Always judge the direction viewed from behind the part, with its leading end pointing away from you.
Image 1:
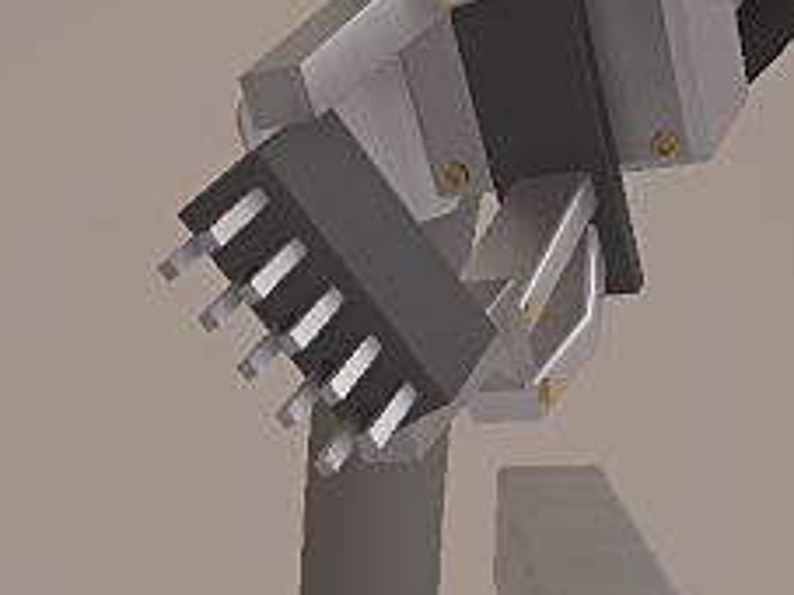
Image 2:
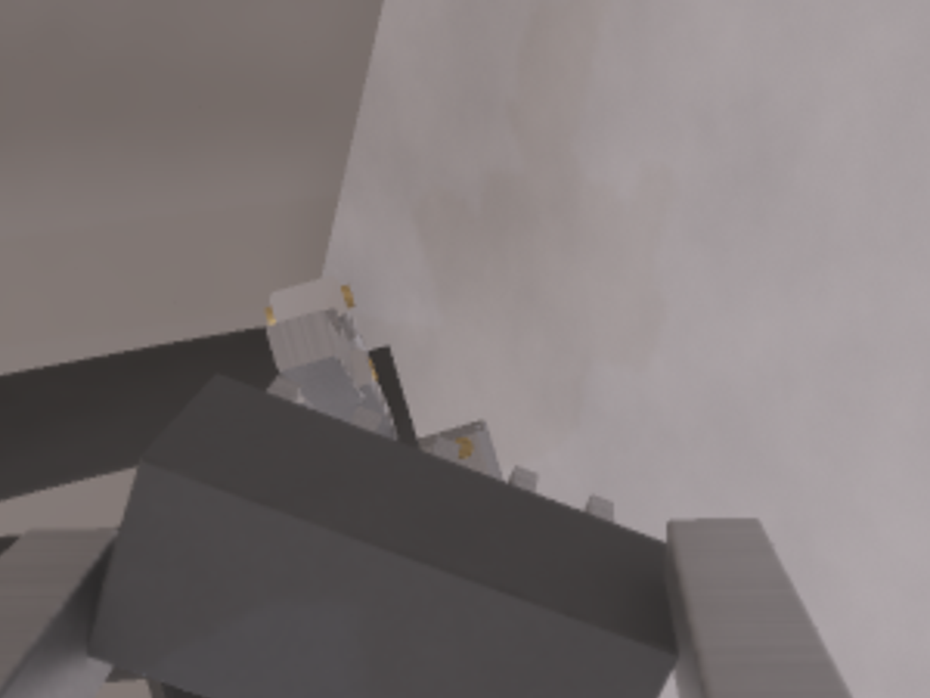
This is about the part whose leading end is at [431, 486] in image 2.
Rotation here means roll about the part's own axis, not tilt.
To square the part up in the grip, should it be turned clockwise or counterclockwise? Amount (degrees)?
counterclockwise, 22.5°
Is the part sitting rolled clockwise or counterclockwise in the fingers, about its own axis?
clockwise
